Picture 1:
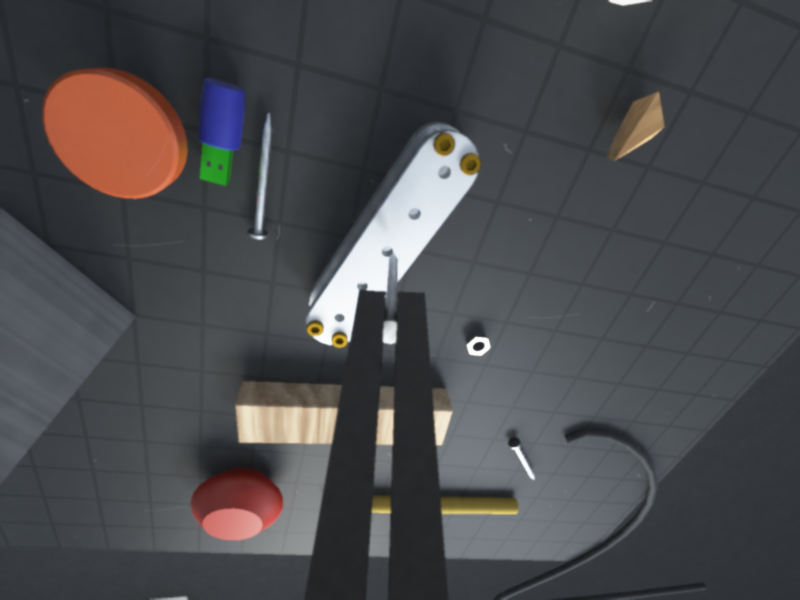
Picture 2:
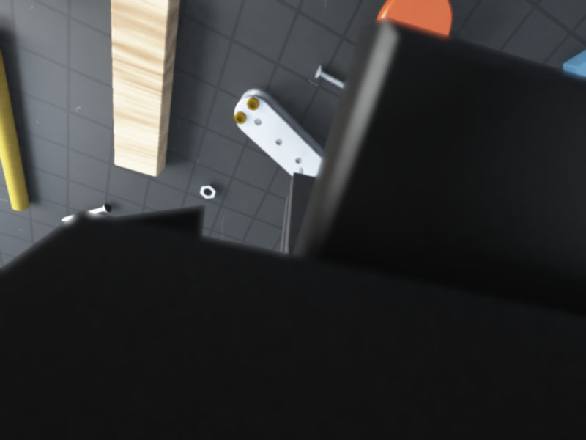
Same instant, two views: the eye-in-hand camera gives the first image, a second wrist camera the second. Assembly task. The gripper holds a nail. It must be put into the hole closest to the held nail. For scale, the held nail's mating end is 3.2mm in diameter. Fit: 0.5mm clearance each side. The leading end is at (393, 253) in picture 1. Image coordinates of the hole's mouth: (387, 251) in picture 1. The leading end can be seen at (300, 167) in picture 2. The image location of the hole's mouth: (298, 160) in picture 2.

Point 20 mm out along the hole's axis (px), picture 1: (392, 279)

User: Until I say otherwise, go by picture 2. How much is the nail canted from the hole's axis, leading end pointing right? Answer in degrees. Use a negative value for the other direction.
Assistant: 1
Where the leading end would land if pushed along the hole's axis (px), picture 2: (300, 163)
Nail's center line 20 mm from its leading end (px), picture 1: (392, 284)
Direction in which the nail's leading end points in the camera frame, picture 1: [0.01, -0.56, 0.83]

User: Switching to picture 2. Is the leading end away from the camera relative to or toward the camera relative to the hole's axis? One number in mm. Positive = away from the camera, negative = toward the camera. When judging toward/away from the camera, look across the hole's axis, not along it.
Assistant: 2

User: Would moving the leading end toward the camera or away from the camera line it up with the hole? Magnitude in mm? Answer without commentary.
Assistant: 2 mm toward
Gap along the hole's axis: 4 mm
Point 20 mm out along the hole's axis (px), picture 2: (298, 176)
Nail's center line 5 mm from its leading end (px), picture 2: (300, 170)

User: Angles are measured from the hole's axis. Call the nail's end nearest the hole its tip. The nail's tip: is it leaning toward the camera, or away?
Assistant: away

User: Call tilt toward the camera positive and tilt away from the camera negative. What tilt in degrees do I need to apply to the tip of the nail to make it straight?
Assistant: +7°

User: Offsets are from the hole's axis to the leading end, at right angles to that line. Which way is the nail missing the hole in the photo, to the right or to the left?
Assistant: It's missing it to the right.

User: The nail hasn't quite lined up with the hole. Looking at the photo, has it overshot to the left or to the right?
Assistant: It has overshot to the right.
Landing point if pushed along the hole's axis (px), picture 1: (392, 247)
